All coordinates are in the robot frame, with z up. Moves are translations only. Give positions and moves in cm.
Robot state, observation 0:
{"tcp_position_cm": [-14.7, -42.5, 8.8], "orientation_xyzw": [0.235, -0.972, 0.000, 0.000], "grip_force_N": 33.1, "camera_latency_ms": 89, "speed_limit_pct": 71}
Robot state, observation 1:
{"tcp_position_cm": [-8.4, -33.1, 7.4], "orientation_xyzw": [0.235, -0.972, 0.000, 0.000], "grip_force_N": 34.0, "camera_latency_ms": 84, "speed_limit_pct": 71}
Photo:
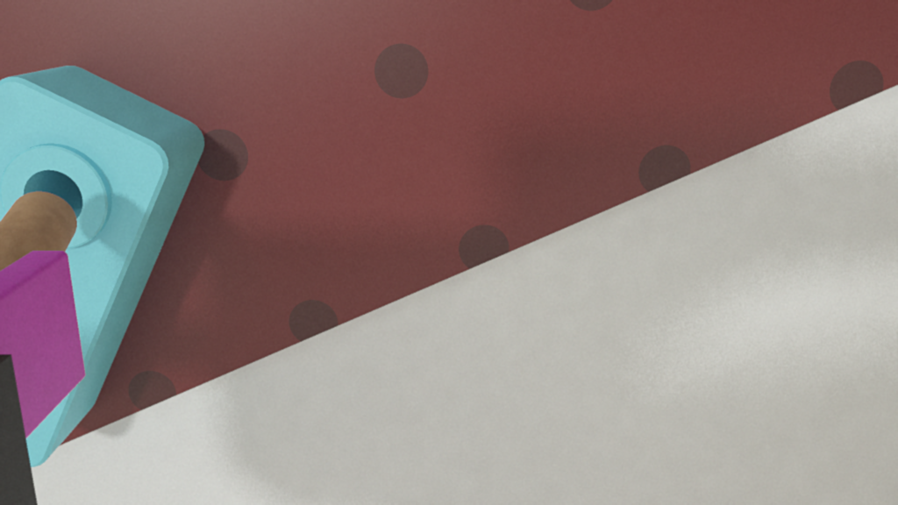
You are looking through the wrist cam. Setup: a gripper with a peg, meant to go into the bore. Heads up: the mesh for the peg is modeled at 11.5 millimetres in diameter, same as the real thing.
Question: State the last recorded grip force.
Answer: 34.0 N

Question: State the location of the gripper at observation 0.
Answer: [-14.7, -42.5, 8.8]

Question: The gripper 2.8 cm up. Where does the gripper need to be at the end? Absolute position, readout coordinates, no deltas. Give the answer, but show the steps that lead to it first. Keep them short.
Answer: Now at [-8.4, -33.1, 7.4]
Move by [0.0, 0.0, 2.8]
x: -8.4 + 0.0 = -8.4
y: -33.1 + 0.0 = -33.1
z: 7.4 + 2.8 = 10.2
Answer: [-8.4, -33.1, 10.2]
